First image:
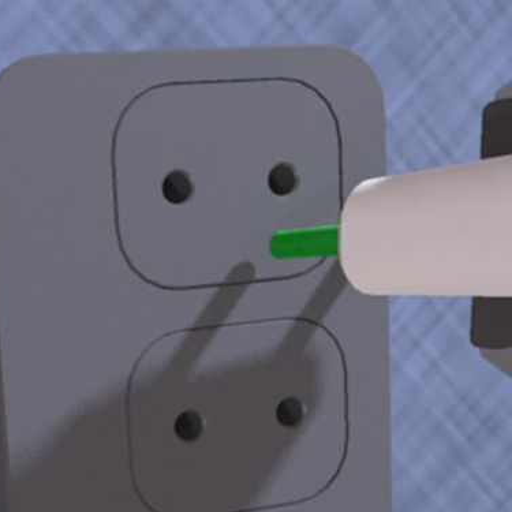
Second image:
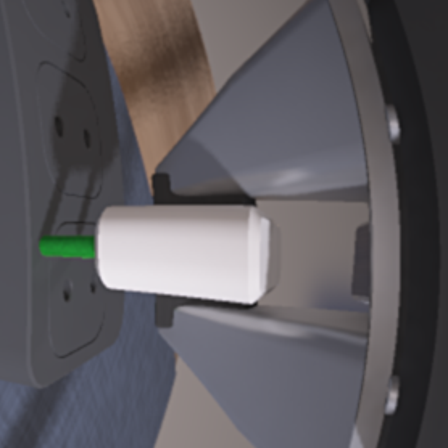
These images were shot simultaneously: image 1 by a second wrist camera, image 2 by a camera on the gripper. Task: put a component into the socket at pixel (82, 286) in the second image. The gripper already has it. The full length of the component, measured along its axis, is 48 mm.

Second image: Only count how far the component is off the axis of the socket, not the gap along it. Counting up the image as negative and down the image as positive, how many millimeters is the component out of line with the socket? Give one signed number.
-9.7 mm

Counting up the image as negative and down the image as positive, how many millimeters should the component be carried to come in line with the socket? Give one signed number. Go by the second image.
+9.7 mm

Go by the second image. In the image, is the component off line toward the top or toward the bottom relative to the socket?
Toward the top

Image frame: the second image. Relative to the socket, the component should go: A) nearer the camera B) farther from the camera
B

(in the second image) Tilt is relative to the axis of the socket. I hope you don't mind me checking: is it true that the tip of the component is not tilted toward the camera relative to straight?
Yes

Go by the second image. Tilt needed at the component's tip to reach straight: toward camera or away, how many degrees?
Toward, 7.9°

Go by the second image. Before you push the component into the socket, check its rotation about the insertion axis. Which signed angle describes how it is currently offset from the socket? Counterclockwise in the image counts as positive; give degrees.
-1.6°
